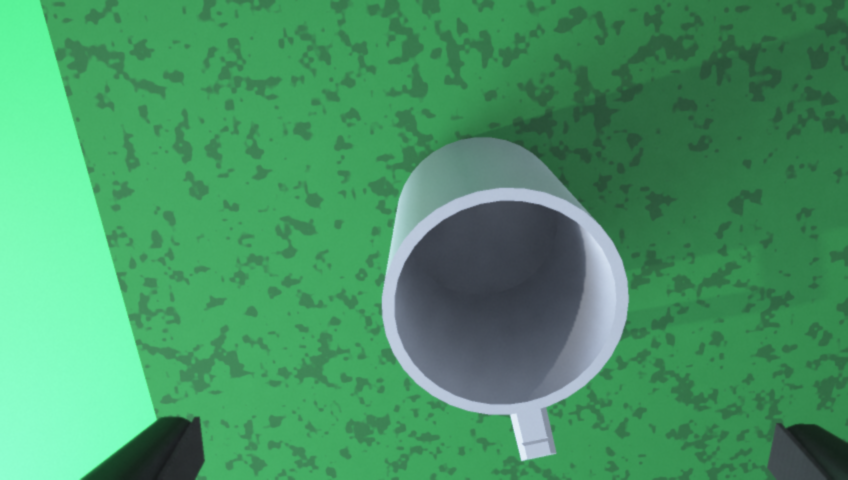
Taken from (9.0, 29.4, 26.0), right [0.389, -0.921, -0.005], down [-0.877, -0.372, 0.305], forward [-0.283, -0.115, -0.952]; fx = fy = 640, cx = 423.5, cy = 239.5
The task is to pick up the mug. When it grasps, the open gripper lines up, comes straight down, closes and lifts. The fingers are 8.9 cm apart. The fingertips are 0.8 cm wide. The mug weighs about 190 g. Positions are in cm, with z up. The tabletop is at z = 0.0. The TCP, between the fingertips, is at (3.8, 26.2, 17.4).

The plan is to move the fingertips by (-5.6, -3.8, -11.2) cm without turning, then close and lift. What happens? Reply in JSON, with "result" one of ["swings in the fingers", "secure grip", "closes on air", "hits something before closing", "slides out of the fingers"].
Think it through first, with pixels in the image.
Open fingertips: (364, 409) and (614, 412)
Their height above the table: 6.2 cm
Way in: clear.
The fingers overlap it by 1.6 cm from their tips.
Width at the pads: 1.1 cm
Once gripped, the pads press on it head-on.
Weight: about 190 g
Center of mass: (492, 267), 4.8 cm horizontally from the middle of where it's gripped
The pads can hold that.
Answer: {"result": "secure grip"}
